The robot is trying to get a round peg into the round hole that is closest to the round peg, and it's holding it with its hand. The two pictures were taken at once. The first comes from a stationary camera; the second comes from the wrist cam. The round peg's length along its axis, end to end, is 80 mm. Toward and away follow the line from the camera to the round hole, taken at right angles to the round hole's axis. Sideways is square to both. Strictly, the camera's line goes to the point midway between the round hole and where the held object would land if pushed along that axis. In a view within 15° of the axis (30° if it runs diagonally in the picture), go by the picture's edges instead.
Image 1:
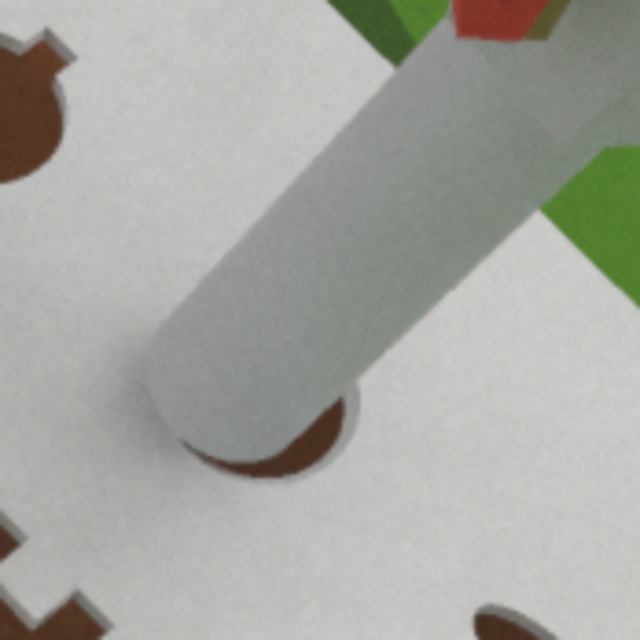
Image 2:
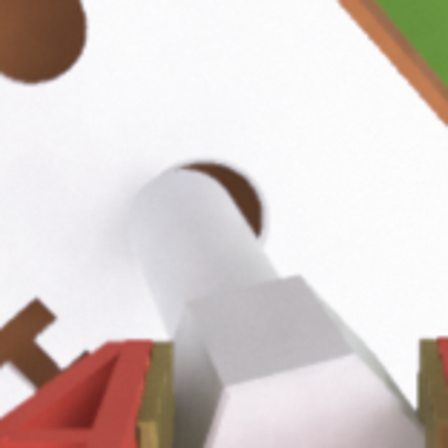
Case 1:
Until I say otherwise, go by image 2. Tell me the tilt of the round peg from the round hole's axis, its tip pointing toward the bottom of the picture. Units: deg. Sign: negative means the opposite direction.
-1

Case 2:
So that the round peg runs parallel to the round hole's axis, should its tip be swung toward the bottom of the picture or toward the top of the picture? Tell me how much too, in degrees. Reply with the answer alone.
Down, 1°

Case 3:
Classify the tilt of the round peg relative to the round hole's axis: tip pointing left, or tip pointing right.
Left

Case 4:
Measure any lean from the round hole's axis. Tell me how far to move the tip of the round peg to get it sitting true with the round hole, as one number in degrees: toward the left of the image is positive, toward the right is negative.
-11°

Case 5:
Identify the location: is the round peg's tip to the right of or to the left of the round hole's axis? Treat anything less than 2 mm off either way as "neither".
Left

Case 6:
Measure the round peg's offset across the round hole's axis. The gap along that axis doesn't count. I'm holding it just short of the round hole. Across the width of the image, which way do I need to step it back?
To the right.
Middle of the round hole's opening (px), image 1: (260, 389)
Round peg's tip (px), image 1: (227, 381)
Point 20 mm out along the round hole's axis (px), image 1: (324, 269)
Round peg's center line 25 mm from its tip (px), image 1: (371, 236)
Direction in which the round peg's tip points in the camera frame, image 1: [-0.47, 0.41, 0.78]
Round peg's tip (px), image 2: (181, 223)
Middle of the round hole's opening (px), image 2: (205, 219)
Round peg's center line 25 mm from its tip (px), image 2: (211, 282)
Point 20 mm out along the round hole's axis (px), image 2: (197, 264)
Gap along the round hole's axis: 1 mm
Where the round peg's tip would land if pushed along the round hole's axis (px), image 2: (182, 220)
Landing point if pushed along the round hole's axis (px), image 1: (223, 389)

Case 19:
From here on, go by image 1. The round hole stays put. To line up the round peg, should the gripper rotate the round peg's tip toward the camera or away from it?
Rotate the tip 5° away from the camera.
